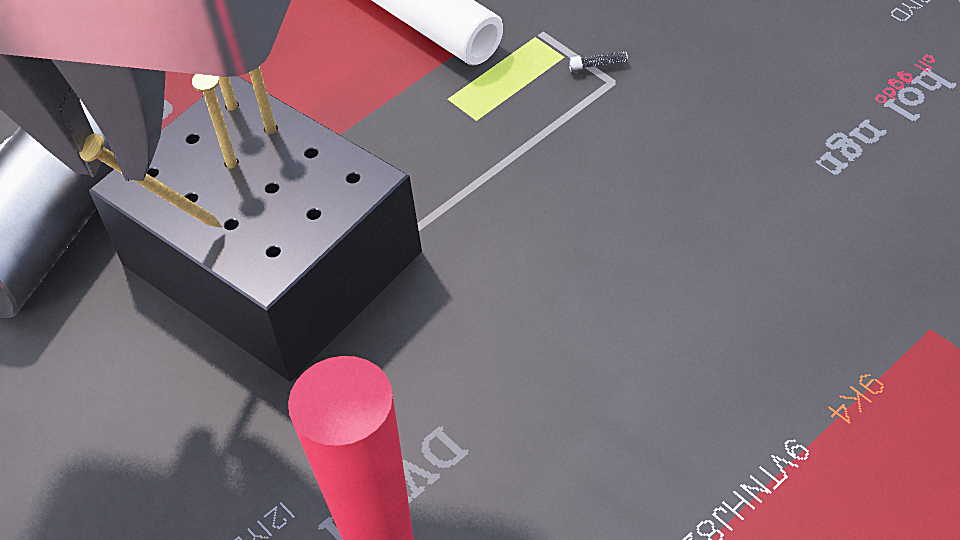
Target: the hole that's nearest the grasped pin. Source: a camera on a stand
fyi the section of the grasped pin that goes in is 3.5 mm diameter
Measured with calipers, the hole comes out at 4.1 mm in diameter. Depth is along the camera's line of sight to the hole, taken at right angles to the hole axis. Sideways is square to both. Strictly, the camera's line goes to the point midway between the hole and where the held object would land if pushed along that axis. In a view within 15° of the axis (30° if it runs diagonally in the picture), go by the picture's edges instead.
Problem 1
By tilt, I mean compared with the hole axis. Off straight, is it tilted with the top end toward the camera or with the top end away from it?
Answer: Top toward
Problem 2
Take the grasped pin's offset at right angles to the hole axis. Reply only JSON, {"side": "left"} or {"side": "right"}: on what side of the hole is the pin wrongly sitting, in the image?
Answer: {"side": "left"}
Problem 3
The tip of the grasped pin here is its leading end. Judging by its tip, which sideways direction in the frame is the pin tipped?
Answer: Right
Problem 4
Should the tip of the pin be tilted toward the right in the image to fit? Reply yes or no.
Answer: no
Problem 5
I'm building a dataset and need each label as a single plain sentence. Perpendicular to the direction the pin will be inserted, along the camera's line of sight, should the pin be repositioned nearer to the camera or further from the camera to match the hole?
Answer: It should be repositioned further from the camera.
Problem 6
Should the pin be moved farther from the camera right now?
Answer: Yes
